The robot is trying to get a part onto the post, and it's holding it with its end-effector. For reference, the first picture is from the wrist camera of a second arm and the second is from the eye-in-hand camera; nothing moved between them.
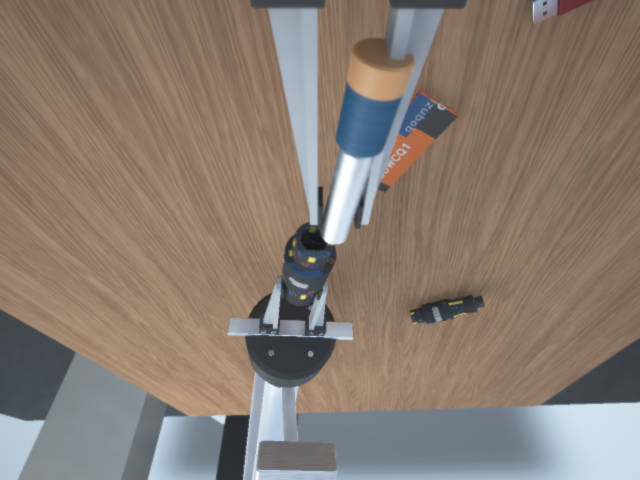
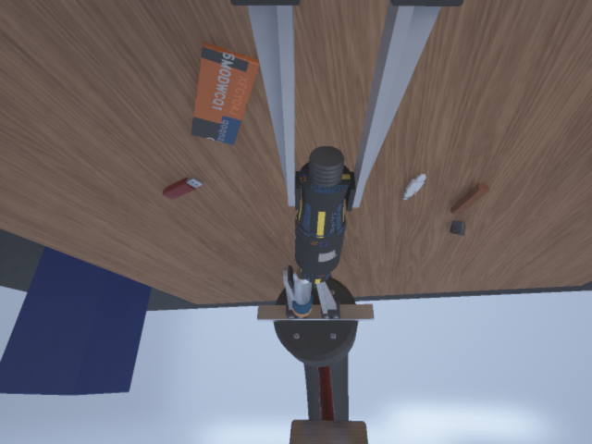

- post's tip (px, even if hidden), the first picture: (333, 234)
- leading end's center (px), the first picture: (314, 239)
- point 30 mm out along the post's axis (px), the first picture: (324, 268)
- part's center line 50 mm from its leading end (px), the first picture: (304, 274)
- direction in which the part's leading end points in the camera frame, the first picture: [0.14, -0.43, -0.89]
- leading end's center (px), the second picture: (315, 270)
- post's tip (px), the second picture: (302, 273)
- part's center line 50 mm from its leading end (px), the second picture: (320, 218)
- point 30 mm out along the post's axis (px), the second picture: (303, 254)
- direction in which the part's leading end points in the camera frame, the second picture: [0.00, 0.65, 0.76]
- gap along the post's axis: 4.9 mm
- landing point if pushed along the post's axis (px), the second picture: (315, 272)
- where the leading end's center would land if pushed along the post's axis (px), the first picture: (316, 232)
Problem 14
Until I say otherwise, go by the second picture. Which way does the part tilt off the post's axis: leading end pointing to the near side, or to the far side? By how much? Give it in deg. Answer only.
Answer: near side, 10 degrees
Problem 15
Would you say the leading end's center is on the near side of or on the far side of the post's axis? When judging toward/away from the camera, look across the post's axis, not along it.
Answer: far side
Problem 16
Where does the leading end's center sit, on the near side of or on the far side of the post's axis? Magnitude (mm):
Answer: far side, 1.0 mm
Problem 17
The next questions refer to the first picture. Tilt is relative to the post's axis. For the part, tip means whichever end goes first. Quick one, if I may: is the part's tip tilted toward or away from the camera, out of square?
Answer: Toward
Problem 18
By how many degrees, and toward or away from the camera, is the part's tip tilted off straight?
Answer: 9 degrees, toward the camera.
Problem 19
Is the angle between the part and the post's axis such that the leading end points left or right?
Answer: right
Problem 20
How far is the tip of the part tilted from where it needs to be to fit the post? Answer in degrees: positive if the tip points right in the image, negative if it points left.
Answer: +2°
